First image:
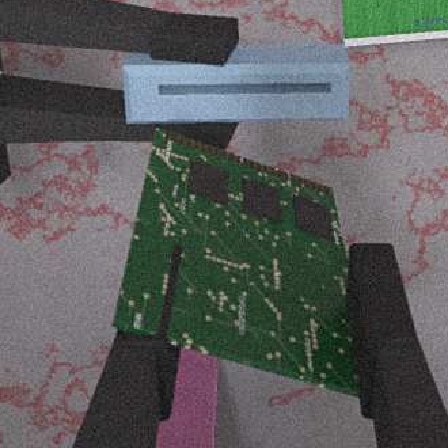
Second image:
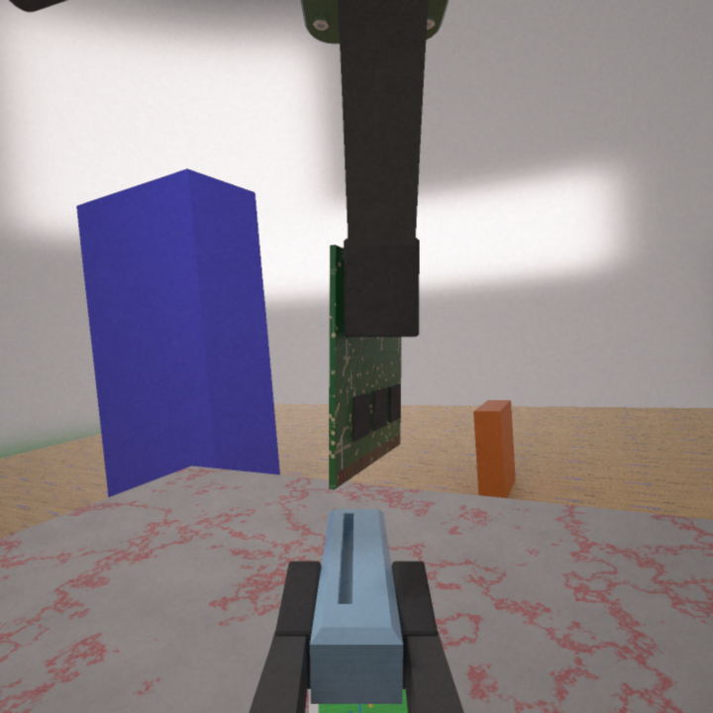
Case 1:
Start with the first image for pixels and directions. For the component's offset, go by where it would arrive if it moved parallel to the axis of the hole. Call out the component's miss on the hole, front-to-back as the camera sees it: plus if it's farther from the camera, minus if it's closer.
+6.9 mm
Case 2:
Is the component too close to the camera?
No.
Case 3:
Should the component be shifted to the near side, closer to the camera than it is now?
Yes
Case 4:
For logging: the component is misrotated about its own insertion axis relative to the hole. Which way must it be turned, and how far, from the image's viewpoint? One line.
counterclockwise 24 degrees
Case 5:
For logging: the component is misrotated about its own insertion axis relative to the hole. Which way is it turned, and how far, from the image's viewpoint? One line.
clockwise 24 degrees
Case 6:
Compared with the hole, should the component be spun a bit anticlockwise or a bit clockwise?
anticlockwise
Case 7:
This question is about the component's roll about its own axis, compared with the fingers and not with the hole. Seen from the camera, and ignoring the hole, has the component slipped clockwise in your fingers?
Yes
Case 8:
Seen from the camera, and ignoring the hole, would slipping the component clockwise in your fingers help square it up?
No
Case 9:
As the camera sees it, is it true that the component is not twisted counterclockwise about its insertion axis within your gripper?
Yes
